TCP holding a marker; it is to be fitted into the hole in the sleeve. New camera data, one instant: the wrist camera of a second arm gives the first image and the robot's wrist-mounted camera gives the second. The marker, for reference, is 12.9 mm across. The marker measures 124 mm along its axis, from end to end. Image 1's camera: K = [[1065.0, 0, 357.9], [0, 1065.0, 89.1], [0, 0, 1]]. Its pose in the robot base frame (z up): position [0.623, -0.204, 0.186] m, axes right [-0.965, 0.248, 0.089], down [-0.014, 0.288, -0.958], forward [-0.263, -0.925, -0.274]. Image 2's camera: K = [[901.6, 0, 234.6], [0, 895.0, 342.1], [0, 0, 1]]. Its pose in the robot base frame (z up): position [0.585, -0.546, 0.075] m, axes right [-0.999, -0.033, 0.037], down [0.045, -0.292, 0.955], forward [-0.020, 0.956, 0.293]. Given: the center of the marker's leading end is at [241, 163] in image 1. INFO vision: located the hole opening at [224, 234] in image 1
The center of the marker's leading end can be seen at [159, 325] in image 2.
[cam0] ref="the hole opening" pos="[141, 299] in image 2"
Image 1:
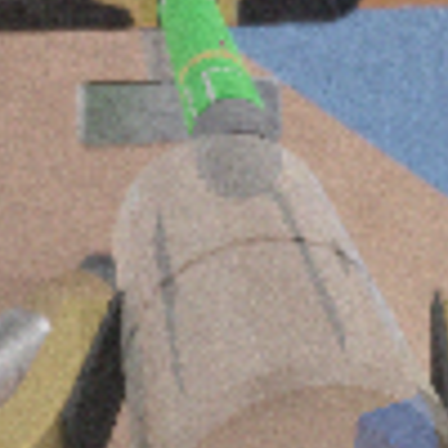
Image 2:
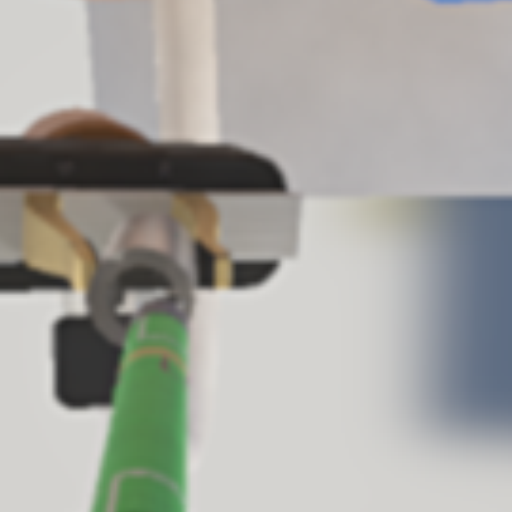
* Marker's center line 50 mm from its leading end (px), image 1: [207, 65]
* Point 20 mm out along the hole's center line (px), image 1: [206, 174]
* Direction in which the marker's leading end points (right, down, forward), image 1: [0.23, 0.31, -0.92]
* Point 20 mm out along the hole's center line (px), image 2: [135, 321]
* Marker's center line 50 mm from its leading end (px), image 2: [150, 411]
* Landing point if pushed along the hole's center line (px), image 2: [164, 295]
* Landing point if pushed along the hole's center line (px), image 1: [271, 238]

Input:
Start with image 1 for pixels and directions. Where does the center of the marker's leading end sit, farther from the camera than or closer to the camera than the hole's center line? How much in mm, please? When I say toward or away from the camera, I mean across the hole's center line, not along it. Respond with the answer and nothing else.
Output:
Farther, 3 mm

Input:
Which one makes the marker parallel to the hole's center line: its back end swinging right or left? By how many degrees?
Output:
Left, 1°
